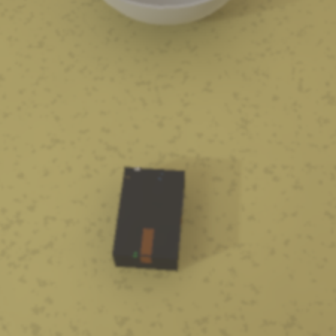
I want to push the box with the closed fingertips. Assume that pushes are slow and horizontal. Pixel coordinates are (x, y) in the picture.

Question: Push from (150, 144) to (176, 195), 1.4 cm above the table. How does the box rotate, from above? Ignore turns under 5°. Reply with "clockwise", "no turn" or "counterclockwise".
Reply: clockwise

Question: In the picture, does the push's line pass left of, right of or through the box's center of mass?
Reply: Right of it

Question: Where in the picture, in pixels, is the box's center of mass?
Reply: (150, 218)
